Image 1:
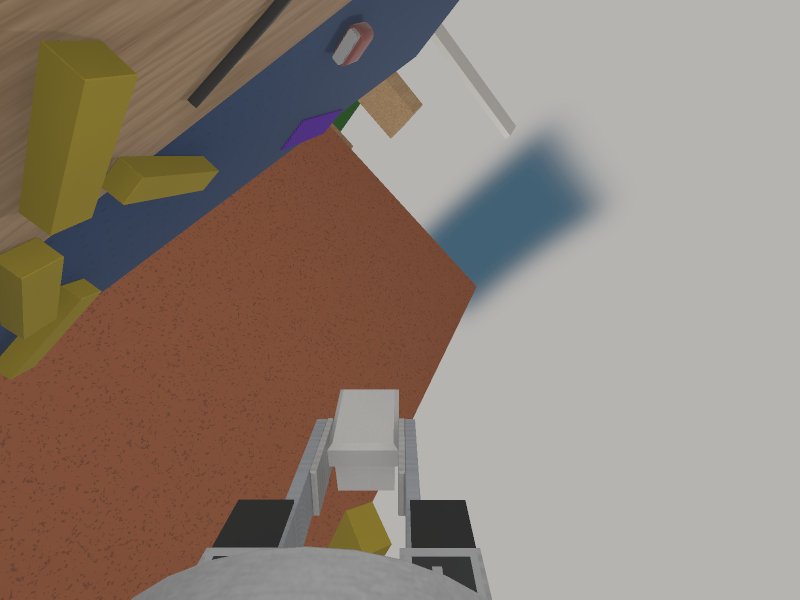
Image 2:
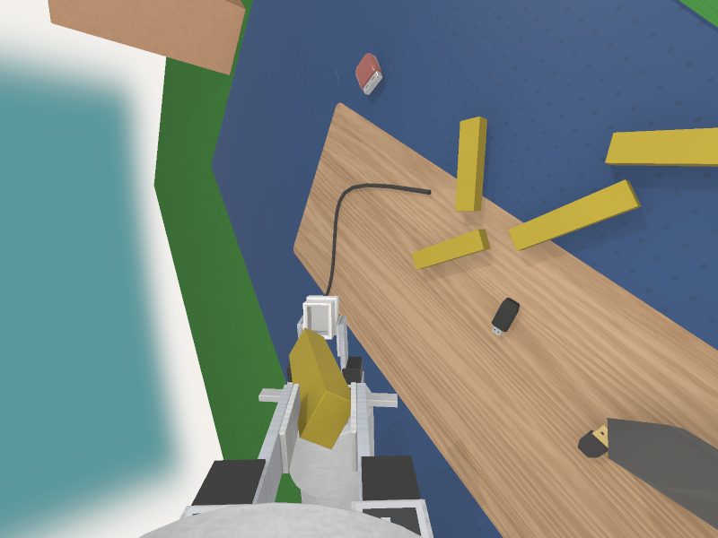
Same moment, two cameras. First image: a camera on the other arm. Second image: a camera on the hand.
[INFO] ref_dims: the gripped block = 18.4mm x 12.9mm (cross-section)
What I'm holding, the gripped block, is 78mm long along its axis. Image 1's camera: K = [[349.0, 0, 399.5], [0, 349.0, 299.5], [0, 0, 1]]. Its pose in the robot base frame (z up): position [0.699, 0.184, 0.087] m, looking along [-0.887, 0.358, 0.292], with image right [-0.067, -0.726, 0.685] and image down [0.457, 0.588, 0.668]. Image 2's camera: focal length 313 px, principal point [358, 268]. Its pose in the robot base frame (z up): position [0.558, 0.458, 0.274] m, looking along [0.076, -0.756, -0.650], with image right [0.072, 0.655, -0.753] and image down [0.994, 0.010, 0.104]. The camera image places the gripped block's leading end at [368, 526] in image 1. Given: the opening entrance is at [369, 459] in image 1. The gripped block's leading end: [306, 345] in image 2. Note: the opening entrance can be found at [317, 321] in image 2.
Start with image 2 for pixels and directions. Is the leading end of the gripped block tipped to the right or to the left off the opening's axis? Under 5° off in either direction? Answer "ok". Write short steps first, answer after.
Leading end at [306, 345]
50 mm back along its center line: [318, 384]
If it were straight, that would be at [276, 383]
The difference has a component of 39.8 px to the right
At about 2.24 px/mm, that's 39.8 / 2.24 = 17.8 mm
Its back end leans asin(17.8 / 50) = 21° that way, so its leading end points to the left
=> Left

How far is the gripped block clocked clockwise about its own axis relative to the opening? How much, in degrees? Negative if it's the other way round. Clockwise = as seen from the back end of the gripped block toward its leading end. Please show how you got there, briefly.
Across its leading end, its midline runs from [298, 359] to [314, 331]
Matched to the opening, that would run from [306, 360] to [306, 330]
So it's rolled about 31° clockwise
=> +31

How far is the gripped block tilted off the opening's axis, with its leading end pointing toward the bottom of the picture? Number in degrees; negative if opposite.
-1

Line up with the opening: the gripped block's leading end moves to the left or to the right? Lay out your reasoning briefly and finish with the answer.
Leading end at [306, 345], opening at [317, 321]
Gap along the axis ≈ 31.9 mm
Pushed straight in, it lands at [318, 330]
Its miss has a component of 1.4 px to the right
Scale that way ≈ 1.42 px/mm
Offset = 1.4 / 1.42 = 1.0 mm
=> Left

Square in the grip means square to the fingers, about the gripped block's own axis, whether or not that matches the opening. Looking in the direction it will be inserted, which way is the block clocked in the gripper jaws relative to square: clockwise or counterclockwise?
Clockwise

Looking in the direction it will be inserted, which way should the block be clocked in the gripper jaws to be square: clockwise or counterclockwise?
Counterclockwise

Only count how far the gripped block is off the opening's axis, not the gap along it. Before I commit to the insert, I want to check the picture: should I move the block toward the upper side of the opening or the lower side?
Move it toward the upper side in the picture.
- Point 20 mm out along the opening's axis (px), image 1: [371, 493]
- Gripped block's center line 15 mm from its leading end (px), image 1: [357, 546]
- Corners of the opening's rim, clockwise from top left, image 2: [306, 306], [327, 307], [327, 335], [307, 335]
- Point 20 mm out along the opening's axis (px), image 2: [309, 329]
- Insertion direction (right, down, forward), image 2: [0.10, -0.08, 0.99]
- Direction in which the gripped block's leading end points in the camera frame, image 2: [-0.26, -0.10, 0.96]
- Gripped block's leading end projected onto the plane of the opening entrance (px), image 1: [365, 475]

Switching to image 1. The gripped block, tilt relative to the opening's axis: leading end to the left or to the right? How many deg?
Right, 21°
